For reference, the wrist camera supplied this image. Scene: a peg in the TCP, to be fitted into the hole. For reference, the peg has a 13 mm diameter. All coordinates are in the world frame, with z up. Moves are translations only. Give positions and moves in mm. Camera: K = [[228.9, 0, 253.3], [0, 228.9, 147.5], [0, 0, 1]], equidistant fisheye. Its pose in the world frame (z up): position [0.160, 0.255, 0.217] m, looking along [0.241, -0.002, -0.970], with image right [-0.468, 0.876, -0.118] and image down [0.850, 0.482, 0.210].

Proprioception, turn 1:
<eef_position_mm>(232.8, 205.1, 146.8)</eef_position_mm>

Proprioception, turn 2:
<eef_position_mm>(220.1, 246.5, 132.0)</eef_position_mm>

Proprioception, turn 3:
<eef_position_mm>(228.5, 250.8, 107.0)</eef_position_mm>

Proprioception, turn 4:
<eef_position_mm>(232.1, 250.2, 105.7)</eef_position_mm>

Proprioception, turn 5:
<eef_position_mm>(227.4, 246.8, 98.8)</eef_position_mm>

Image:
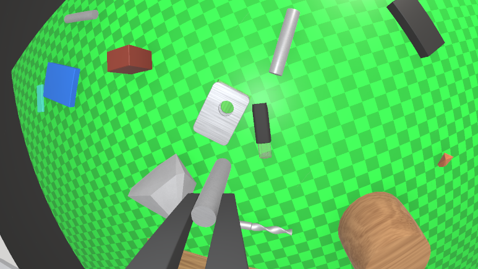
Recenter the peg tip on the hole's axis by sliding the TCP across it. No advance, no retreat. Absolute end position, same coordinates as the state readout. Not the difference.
(192.3, 228.8, 101.6)
